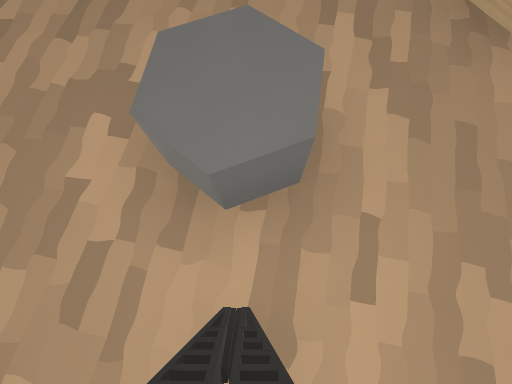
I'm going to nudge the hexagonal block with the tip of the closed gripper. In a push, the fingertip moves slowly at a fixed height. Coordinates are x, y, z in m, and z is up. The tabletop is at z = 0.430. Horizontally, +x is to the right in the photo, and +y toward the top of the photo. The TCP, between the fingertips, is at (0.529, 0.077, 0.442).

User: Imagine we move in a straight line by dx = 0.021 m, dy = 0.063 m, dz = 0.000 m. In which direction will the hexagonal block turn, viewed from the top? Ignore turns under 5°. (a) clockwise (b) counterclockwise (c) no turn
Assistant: b
